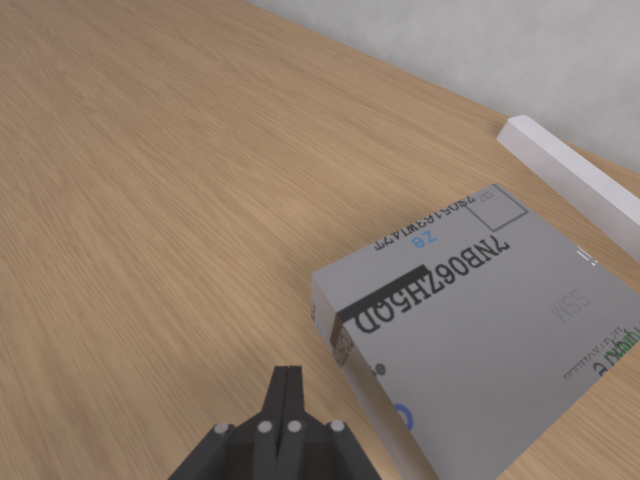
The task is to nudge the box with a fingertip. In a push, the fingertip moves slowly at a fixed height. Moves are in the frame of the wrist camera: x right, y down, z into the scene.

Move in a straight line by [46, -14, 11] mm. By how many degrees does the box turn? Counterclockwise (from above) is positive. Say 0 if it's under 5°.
0
